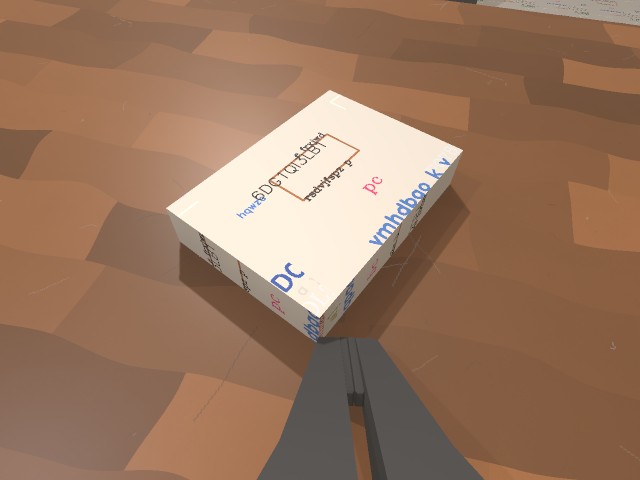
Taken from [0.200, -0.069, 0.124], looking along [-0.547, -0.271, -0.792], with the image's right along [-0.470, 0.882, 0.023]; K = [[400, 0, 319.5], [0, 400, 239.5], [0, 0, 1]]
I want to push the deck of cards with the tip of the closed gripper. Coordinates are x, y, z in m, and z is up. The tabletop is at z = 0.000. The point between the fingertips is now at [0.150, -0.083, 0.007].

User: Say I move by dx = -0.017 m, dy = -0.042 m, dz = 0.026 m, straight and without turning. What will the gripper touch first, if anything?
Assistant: The deck of cards

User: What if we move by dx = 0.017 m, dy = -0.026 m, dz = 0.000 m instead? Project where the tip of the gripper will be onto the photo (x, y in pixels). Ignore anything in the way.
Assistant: [245, 349]
